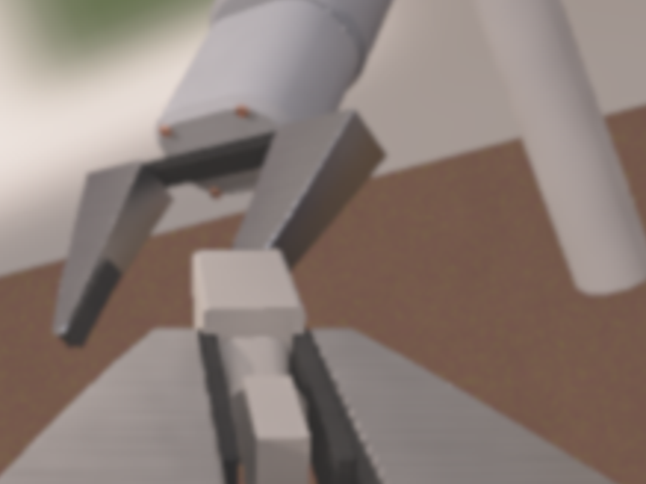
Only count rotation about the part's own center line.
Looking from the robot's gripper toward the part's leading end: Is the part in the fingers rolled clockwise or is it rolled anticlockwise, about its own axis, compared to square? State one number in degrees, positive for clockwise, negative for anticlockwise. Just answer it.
-1

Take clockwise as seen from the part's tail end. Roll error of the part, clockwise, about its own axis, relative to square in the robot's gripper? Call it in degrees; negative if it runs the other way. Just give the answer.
-1
